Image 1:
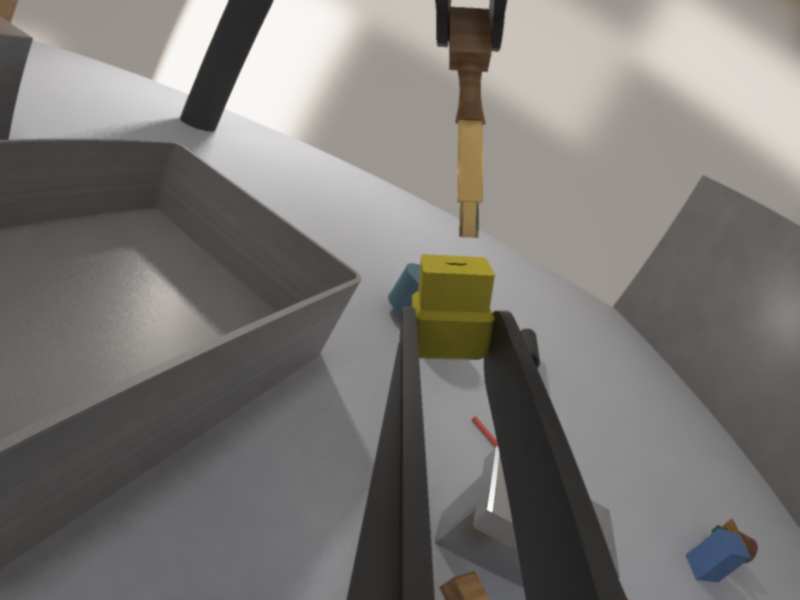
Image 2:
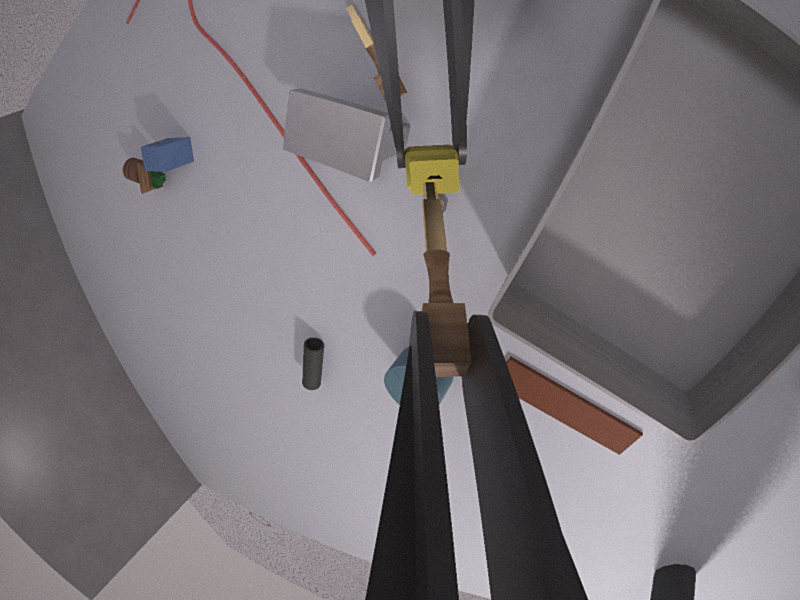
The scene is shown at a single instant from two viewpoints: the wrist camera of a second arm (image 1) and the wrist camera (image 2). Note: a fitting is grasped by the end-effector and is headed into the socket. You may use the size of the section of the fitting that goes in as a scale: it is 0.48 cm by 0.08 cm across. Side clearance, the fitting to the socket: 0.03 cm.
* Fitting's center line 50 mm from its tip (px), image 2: (441, 312)
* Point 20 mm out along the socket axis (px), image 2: (439, 193)
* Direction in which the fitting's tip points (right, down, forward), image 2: [-0.02, -0.86, 0.51]

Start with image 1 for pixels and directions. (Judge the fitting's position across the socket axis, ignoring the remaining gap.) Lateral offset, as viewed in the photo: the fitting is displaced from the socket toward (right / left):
Right

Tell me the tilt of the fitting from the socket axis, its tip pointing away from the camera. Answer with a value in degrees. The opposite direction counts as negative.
-28

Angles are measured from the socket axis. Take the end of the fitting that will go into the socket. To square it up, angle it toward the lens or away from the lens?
Away from the lens
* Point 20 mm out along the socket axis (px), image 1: (464, 183)

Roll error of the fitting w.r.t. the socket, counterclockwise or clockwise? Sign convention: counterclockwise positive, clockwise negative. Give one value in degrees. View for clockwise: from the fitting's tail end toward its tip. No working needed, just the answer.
-6
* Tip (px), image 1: (468, 237)
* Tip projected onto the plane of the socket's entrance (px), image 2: (428, 177)
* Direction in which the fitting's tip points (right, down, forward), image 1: [-0.05, 1.00, -0.04]
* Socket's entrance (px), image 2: (434, 177)

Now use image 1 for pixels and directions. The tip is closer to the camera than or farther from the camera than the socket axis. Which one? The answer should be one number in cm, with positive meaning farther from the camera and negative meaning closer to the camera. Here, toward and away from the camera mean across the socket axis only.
0.0

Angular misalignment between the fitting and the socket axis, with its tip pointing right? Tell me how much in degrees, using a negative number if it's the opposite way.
+4

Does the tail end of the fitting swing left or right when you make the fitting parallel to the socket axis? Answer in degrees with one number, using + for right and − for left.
+4
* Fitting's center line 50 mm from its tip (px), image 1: (469, 61)
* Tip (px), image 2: (429, 182)
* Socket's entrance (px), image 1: (456, 264)
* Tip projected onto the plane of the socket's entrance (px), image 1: (465, 264)

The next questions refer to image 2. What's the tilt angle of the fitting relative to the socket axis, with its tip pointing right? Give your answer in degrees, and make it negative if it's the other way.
-1
